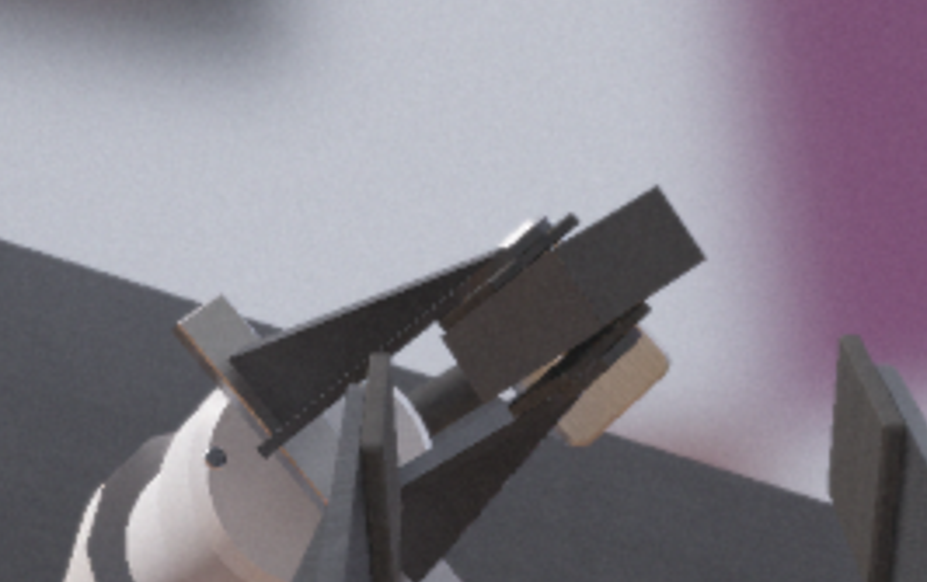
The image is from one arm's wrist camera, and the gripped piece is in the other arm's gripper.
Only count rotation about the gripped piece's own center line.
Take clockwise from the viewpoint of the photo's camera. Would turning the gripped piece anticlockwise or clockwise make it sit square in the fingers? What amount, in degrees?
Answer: Anticlockwise, 7 degrees
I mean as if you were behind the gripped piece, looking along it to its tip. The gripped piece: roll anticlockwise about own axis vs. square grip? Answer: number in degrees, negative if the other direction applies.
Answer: +7
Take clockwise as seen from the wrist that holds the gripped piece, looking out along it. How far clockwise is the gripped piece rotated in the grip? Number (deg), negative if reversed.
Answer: -7
